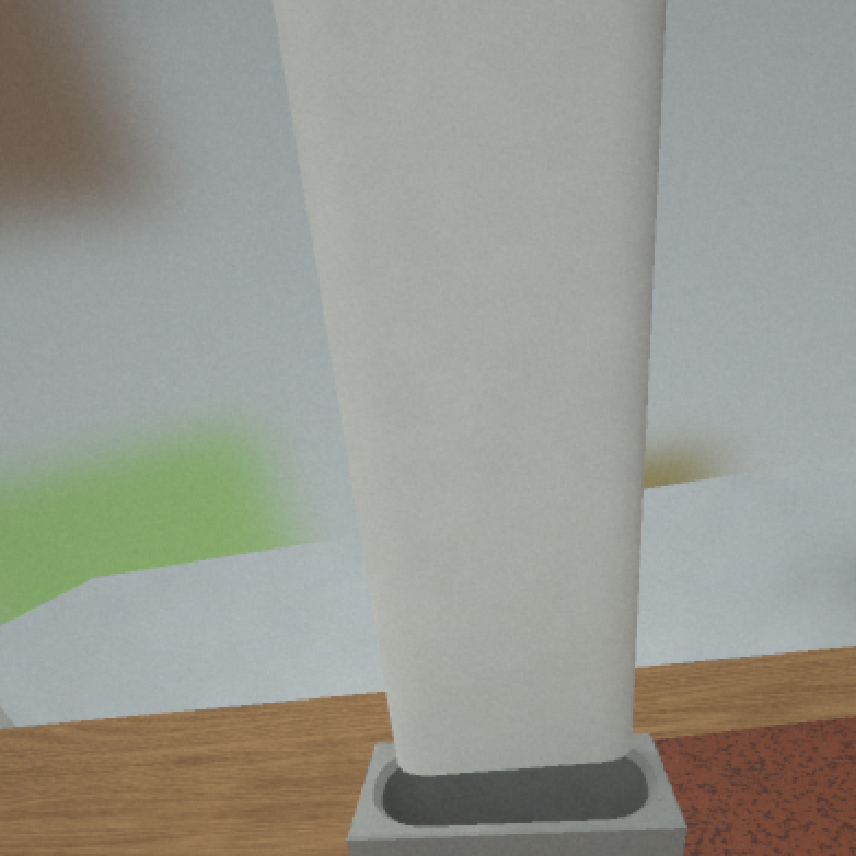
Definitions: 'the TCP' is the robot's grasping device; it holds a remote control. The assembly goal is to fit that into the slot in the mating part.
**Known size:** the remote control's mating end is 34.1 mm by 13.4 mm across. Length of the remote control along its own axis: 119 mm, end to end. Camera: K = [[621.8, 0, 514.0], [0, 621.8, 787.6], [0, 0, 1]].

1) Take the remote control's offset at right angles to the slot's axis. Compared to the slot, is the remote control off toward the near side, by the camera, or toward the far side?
Toward the far side, 3.6 mm.
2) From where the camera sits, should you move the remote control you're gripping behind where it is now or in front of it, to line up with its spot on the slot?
In front
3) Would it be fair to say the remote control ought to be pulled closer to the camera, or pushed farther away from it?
pulled
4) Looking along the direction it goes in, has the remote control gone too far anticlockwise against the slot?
Yes
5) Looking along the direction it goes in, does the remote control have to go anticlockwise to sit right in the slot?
No
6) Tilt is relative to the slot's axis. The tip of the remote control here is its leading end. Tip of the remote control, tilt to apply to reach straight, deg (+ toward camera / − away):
-6.0°
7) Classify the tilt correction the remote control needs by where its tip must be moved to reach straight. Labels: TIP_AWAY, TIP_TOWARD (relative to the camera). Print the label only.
TIP_AWAY
